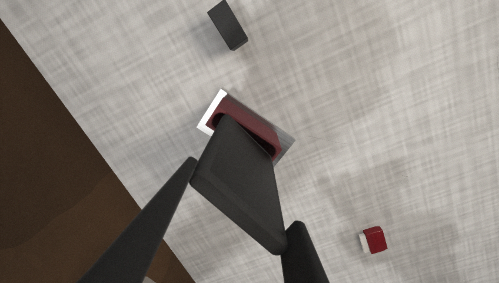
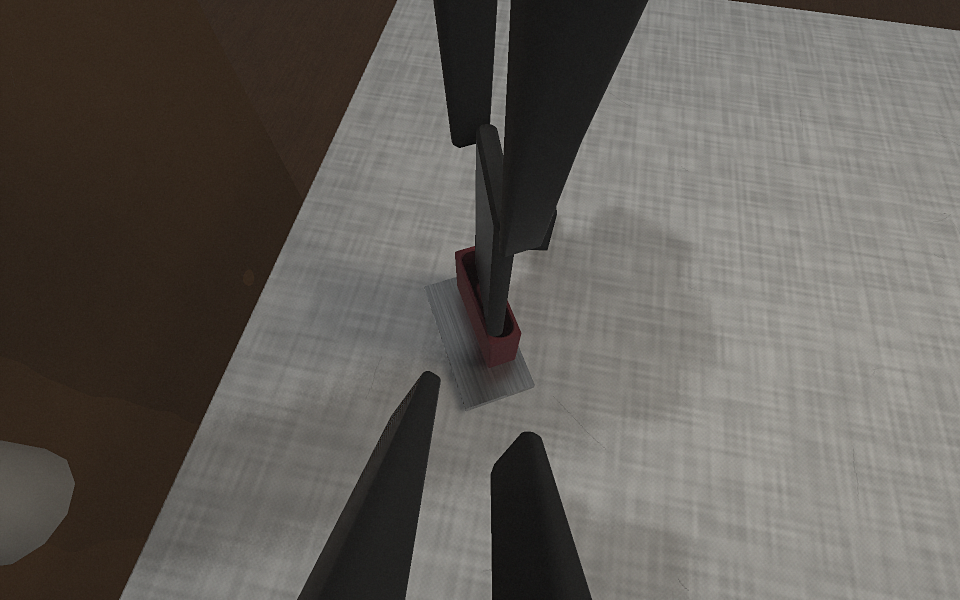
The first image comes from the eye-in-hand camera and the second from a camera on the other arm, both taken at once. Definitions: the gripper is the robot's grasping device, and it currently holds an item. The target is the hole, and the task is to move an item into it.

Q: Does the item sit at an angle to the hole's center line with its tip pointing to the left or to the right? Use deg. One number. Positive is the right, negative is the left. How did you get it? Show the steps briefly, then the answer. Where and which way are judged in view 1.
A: Tip at (246, 139)
50 mm back along its center line: (245, 163)
If it were straight, that would be at (245, 164)
The difference has a component of 0.7 px to the left
At about 1.46 px/mm, that's 0.7 / 1.46 = 0.5 mm
Its back end leans asin(0.5 / 50) = 1° that way, so its tip points to the right
Answer: 1
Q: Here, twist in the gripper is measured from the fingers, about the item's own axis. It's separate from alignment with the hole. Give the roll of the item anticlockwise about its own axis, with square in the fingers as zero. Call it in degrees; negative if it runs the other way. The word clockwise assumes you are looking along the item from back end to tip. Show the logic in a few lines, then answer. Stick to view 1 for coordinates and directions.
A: Across its tip, its midline runs from (224, 117) to (268, 159)
Square in the fingers, that would run from (220, 121) to (272, 155)
So it's rolled about 11° clockwise
Answer: -11
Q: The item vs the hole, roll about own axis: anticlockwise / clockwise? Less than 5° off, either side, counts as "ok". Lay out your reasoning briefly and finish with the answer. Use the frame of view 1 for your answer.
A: Across its tip, its midline runs from (224, 117) to (268, 159)
Matched to the hole, that would run from (220, 121) to (272, 155)
So it's rolled about 11° clockwise
Answer: Clockwise
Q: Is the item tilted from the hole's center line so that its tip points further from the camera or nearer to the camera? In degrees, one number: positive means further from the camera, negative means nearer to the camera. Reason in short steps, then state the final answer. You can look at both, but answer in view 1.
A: Tip at (246, 139)
50 mm back along its center line: (245, 163)
If it were straight, that would be at (245, 164)
The difference has a component of 1.1 px nearer to the camera
At about 1.32 px/mm, that's 1.1 / 1.32 = 0.8 mm
Its back end leans asin(0.8 / 50) = 1° that way, so its tip points further from the camera
Answer: 1
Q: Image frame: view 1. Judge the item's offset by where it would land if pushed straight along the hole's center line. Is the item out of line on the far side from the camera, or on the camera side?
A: On the far side from the camera, 1.3 mm.
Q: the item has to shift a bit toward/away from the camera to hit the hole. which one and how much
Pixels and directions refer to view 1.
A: toward, 1.3 mm
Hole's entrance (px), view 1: (244, 137)
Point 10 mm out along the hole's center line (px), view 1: (244, 141)
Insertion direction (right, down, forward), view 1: [0.01, -0.35, 0.94]
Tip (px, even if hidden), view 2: (488, 294)
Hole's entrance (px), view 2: (486, 291)
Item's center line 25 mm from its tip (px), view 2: (489, 274)
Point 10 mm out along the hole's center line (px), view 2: (487, 283)
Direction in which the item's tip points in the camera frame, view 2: [-0.02, 0.45, 0.89]
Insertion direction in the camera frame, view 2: [-0.02, 0.43, 0.90]
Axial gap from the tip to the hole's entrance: 0.7 mm
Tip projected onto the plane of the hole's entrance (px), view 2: (488, 295)
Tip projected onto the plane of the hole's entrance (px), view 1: (246, 139)
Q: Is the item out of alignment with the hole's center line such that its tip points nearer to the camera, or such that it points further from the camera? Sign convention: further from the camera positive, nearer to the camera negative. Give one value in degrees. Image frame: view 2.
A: -1
